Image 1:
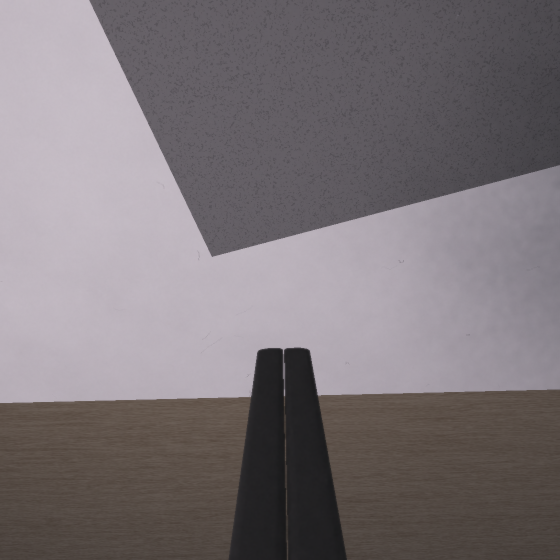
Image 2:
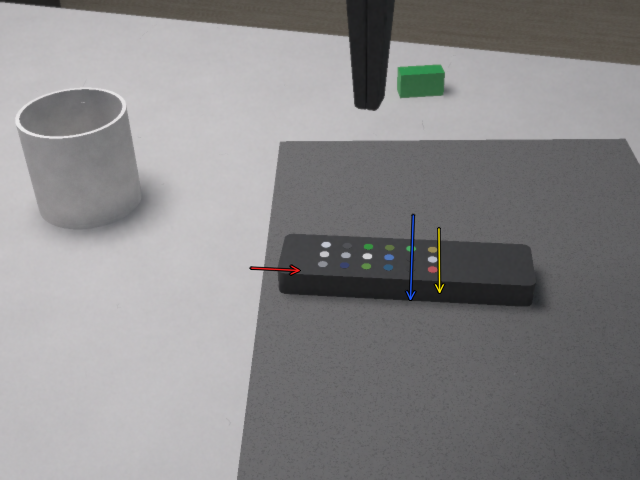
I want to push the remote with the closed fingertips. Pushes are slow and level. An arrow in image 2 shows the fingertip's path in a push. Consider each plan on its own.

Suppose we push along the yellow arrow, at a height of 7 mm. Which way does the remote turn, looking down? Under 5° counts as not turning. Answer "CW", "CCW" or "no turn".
CW

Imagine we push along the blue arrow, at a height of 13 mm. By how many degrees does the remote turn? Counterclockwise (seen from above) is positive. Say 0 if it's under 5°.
-29
